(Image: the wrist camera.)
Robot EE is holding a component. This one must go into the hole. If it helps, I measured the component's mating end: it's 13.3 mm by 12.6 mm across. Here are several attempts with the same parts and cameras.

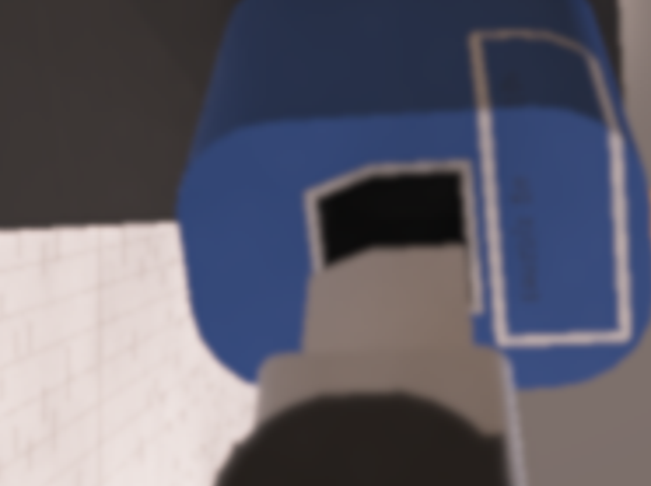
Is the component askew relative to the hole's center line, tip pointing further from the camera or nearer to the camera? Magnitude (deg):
0°

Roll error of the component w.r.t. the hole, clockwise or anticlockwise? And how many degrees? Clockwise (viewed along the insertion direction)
0°

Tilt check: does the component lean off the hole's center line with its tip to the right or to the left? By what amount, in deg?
0°

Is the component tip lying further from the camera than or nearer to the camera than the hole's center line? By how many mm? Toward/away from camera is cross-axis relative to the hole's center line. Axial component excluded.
0.0 mm

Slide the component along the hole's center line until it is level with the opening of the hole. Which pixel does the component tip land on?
[393, 241]

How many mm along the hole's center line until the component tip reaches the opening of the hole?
10.3 mm

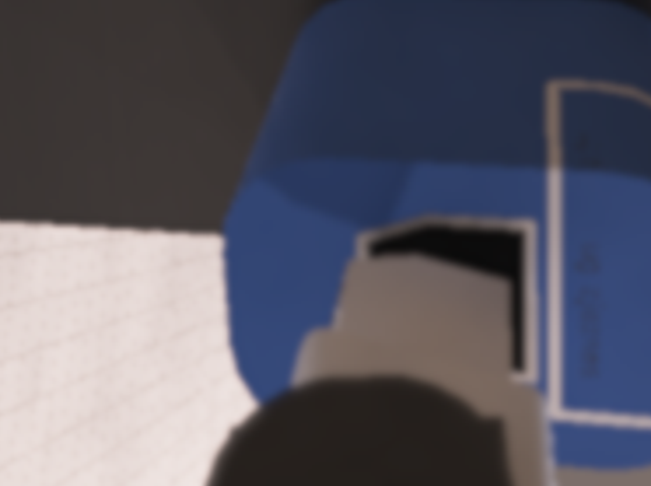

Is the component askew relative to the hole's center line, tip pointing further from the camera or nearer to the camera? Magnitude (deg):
Further, 2°

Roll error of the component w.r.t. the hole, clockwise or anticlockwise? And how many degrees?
Clockwise, 15°

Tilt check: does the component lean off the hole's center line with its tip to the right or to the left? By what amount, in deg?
Left, 2°

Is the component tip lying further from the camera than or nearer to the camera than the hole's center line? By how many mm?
Further, 0.5 mm

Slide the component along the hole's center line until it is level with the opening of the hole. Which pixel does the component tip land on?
[415, 296]

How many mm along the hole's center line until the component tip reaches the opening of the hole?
3.9 mm

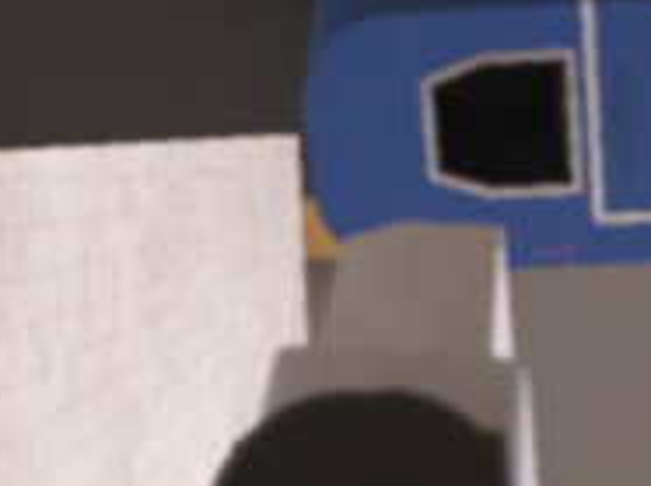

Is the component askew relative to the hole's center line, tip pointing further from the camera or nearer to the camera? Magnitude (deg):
Nearer, 8°

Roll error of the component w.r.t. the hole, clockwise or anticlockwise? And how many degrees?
0°

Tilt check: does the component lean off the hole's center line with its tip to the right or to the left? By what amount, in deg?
Right, 8°

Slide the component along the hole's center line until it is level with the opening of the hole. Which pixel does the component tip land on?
[421, 128]

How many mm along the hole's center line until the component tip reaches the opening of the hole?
23.6 mm

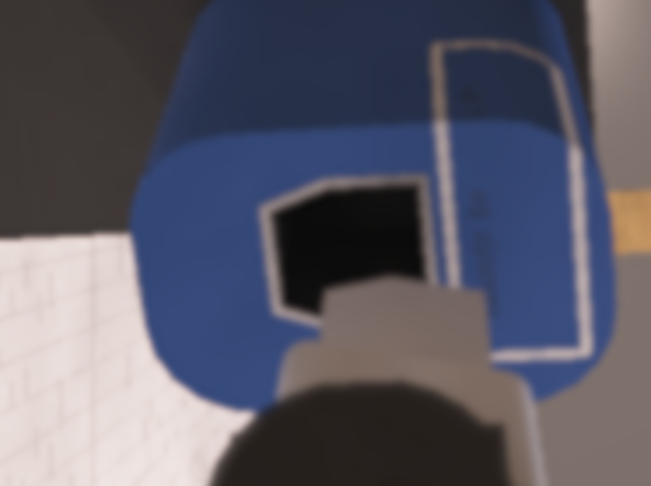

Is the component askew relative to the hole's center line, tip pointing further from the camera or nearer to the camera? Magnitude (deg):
Further, 8°

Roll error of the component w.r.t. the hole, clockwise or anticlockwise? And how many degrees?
Clockwise, 12°

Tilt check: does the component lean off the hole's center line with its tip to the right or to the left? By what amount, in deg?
Right, 1°

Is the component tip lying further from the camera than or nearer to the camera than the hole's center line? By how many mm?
Further, 3.1 mm

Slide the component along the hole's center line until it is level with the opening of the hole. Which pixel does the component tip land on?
[396, 289]

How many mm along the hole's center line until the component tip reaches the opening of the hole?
8.1 mm

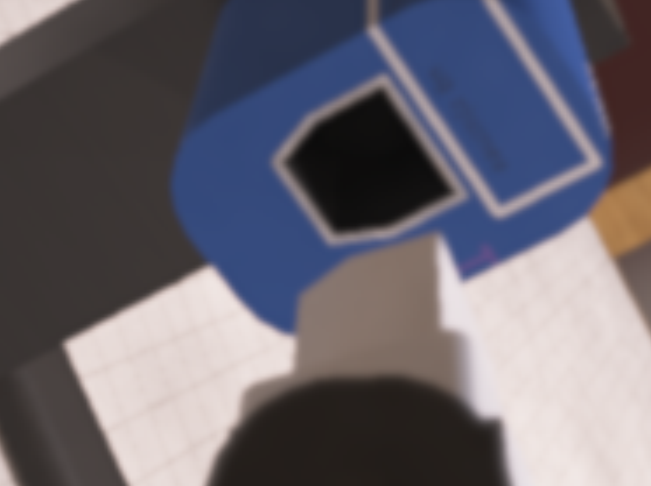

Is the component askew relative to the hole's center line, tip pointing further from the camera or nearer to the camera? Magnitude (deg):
0°

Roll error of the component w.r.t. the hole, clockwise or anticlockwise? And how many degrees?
Clockwise, 11°

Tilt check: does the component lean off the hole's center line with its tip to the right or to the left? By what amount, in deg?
0°

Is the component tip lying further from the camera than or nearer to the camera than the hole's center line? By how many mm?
Nearer, 0.5 mm

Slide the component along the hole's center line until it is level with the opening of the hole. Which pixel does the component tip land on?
[393, 166]

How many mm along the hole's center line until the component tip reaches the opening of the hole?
22.3 mm
